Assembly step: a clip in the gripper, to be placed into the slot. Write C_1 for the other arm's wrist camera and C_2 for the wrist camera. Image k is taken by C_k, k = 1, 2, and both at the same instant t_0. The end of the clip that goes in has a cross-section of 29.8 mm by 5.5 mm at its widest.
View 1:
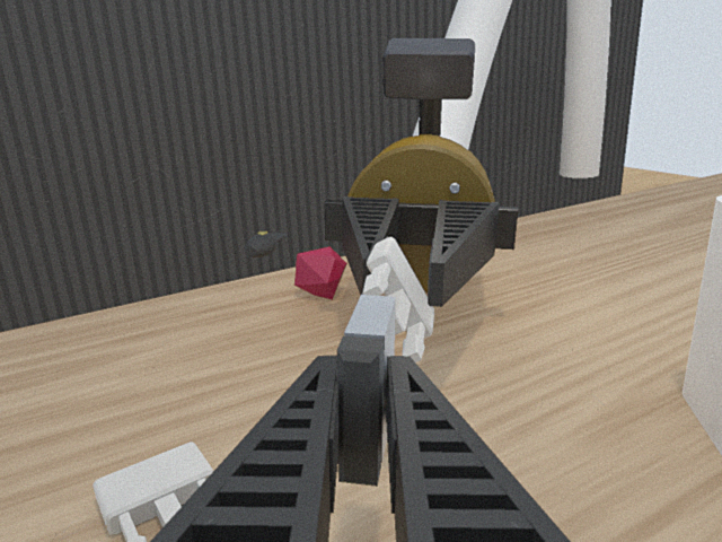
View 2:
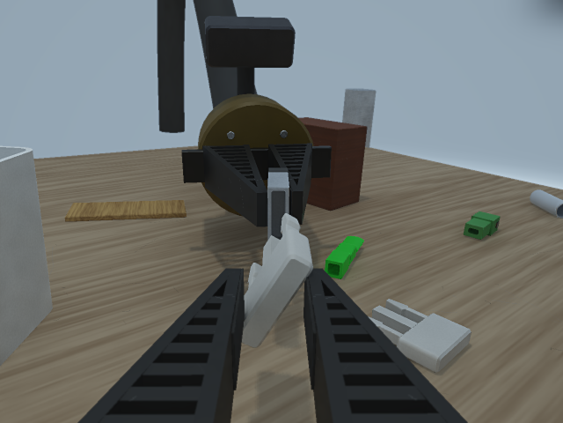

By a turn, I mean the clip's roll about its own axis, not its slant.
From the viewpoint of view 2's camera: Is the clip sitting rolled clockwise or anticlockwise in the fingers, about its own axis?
clockwise

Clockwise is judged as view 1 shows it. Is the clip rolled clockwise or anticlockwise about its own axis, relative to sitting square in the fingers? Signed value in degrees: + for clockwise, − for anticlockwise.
-30.5

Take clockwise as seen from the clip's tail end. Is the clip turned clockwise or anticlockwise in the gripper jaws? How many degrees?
30.5° clockwise

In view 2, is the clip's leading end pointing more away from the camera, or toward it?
away

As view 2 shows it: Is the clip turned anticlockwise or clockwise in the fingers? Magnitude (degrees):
30.5° clockwise
